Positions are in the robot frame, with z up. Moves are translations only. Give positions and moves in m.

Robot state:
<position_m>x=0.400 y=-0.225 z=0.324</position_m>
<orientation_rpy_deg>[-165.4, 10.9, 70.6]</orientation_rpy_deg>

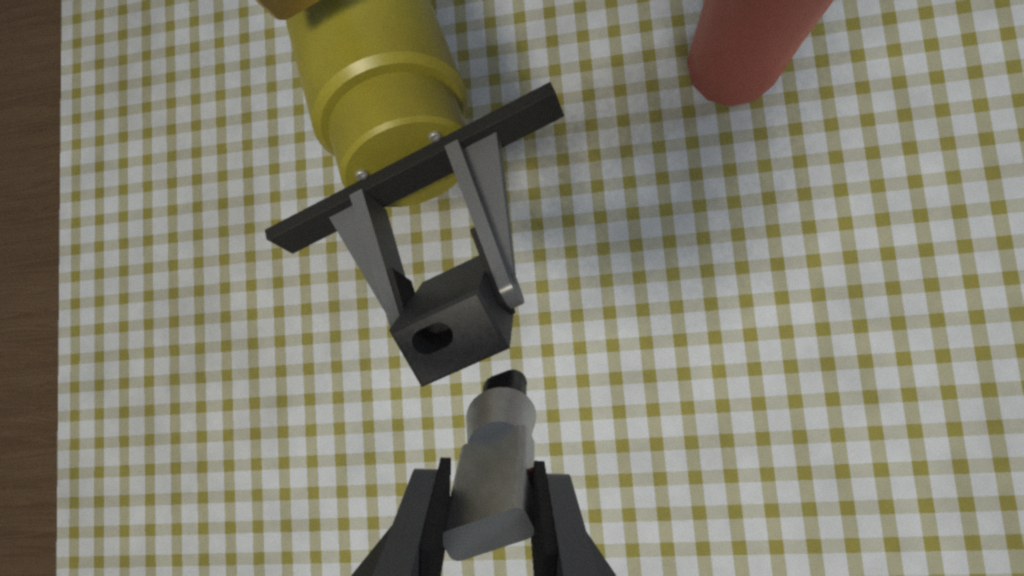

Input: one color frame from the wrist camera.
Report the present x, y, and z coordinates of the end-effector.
x=0.400 y=-0.225 z=0.324
